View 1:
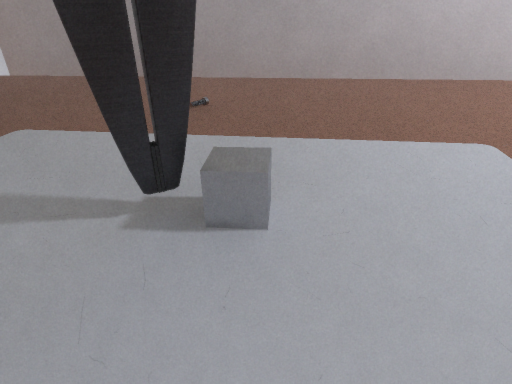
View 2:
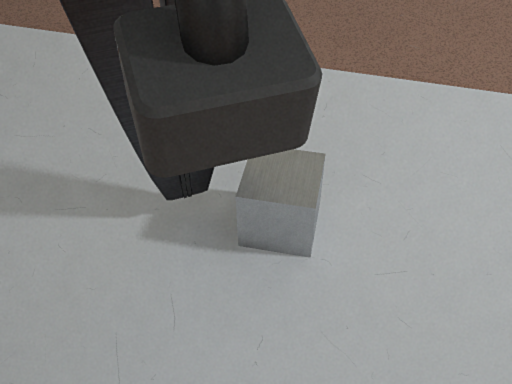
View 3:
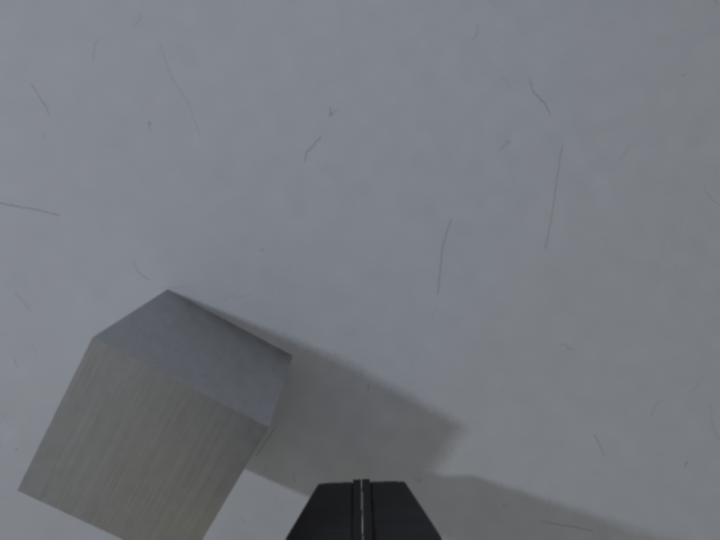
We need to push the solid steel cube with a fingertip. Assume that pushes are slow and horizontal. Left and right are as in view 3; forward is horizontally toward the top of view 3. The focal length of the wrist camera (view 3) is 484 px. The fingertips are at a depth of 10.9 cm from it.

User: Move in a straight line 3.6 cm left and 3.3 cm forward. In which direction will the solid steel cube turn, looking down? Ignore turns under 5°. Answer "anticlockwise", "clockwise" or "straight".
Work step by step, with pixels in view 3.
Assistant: The push goes from (361, 496) to (192, 359).
In view 3, it goes mostly left.
The center of mass is at (175, 412). Projected to the push's height, it's at (180, 405).
The push's line passes above the center of mass.
Pushing left, above the center of mass, turns it counterclockwise.
Answer: anticlockwise

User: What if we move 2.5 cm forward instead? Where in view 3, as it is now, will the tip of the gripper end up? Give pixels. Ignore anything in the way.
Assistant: (361, 394)
